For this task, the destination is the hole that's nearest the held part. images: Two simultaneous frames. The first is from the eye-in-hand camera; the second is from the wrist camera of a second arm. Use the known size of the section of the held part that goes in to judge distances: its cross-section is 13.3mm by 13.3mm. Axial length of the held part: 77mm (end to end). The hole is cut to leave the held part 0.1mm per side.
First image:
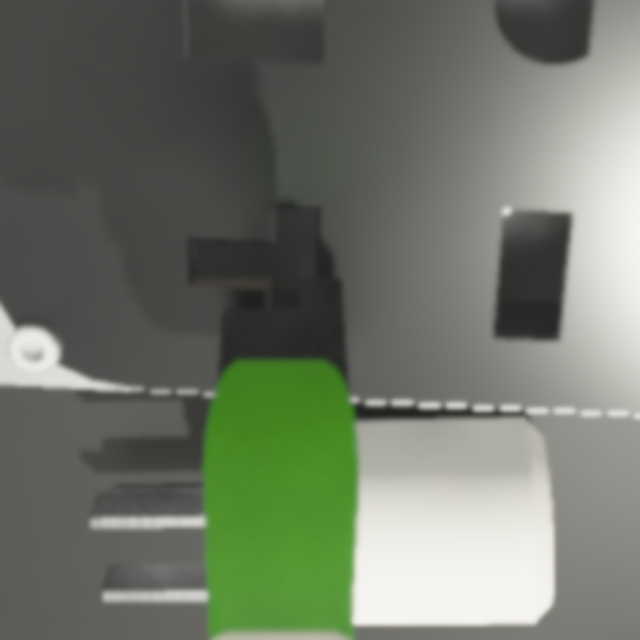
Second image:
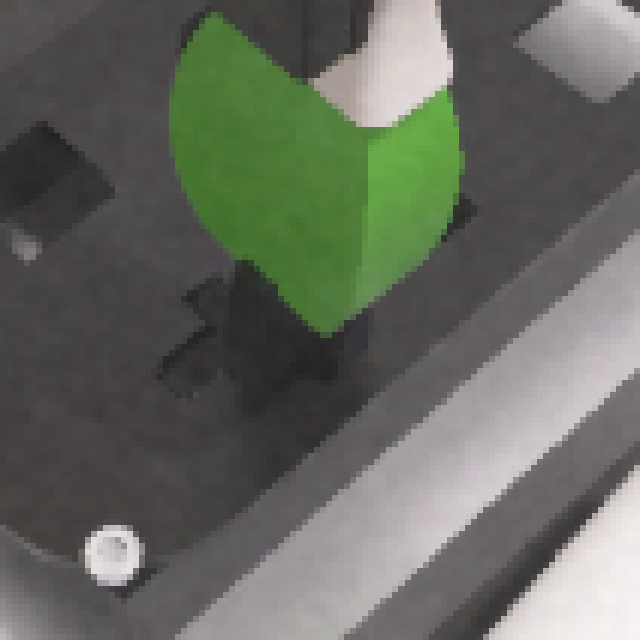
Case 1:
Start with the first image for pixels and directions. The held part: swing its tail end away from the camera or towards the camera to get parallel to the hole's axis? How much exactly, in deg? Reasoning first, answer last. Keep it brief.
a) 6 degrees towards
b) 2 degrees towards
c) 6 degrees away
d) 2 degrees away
Tip at (281, 324)
30 mm back along its center line: (281, 510)
If it were straight, that would be at (255, 478)
The difference has a component of 28.0 px away from the camera
At about 8.76 px/mm, that's 28.0 / 8.76 = 3.2 mm
Its tail end leans asin(3.2 / 30) = 6° that way, so its tip points towards the camera
=> a
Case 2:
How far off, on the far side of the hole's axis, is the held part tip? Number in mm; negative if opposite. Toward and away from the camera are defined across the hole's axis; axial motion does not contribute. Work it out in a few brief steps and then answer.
The first image: tip at (281, 324), hole at (253, 264)
The second image: tip at (278, 351), hole at (217, 345)
Let g be the gap along the axis, d the offset away from the first image's camera, and s the offset to the right in the first image
s ≈ 4.3 mm
In the first image it looks 5.9 mm out along the axis: 0.45 g + 0.89 d - 0.03 s = 5.9
In the second image it looks -1.5 mm out along the axis: 0.56 g - 0.74 d + 0.38 s = -1.5
Solving: g = 2.0 mm, d = 5.8 mm
=> 5.8
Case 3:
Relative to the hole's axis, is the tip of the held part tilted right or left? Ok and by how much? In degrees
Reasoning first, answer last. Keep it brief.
Tip at (281, 324)
30 mm back along its center line: (281, 510)
If it were straight, that would be at (255, 478)
The difference has a component of 31.7 px right
At about 10.67 px/mm, that's 31.7 / 10.67 = 3.0 mm
Its tail end leans asin(3.0 / 30) = 6° that way, so its tip points left
=> Left, 6 degrees
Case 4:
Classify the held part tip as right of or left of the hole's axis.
Right
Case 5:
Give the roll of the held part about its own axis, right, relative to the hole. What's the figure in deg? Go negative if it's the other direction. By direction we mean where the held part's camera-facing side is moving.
0
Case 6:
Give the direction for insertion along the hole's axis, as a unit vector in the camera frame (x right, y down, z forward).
[0.08, -0.42, 0.90]
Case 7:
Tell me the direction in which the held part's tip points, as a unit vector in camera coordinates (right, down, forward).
[0.00, -0.53, 0.85]
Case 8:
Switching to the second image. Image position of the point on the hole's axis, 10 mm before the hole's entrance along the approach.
(210, 293)
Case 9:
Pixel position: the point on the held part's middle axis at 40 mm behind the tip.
(316, 128)
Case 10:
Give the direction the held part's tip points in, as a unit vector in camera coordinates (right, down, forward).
[-0.13, 0.54, 0.83]
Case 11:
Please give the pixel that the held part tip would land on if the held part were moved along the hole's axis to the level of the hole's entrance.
(279, 361)
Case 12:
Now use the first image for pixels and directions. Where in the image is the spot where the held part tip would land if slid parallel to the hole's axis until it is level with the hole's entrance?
(282, 316)
